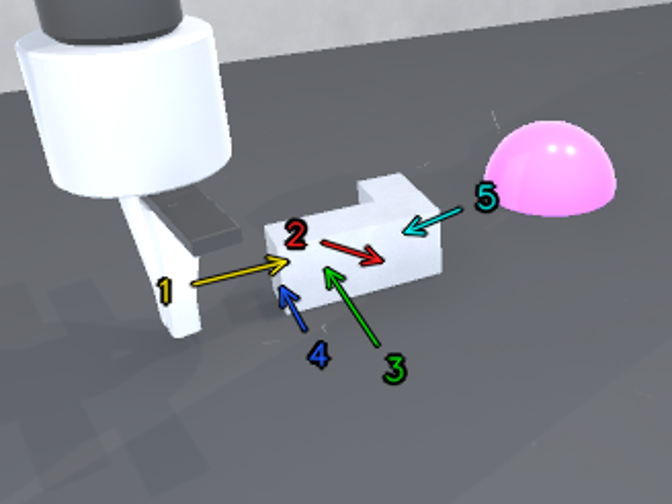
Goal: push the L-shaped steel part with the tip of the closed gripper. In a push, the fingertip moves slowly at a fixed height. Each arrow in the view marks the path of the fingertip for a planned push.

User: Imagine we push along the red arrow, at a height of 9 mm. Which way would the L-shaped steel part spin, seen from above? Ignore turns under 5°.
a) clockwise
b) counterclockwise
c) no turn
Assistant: b
